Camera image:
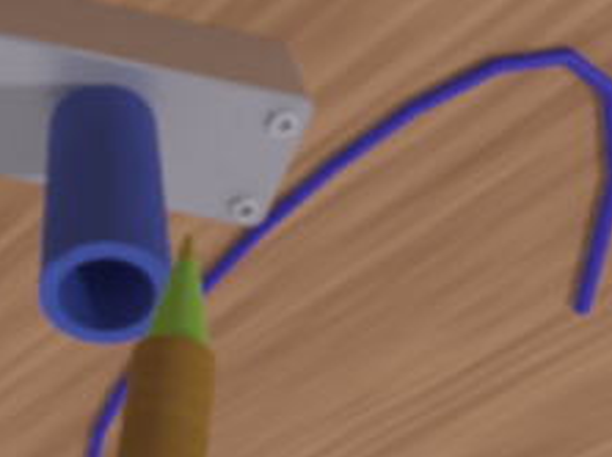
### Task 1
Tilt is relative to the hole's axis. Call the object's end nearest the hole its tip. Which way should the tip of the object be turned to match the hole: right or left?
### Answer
Left
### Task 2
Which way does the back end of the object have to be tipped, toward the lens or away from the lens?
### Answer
Toward the lens
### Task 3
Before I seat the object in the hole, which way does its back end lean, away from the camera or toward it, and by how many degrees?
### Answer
Away from the camera, by 15 degrees.
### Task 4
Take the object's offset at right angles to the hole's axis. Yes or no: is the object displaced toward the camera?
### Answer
Yes
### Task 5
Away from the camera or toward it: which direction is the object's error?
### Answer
Toward the camera.
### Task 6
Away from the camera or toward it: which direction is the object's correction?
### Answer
Away from the camera.
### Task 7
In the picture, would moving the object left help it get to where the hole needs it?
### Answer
Yes
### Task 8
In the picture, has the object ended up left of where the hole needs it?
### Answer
No
